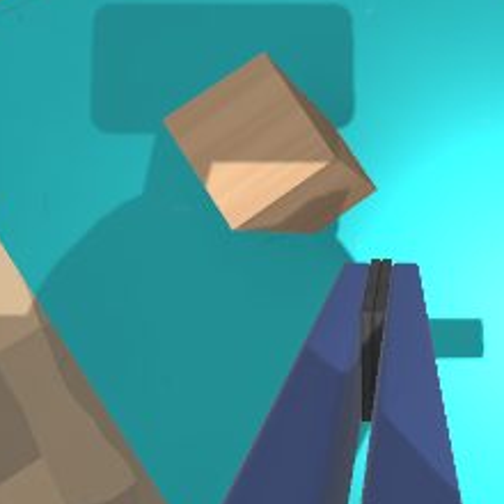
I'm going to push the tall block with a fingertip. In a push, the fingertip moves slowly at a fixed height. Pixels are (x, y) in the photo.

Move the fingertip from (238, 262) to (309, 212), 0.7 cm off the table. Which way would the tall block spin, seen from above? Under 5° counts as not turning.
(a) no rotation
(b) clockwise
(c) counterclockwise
c
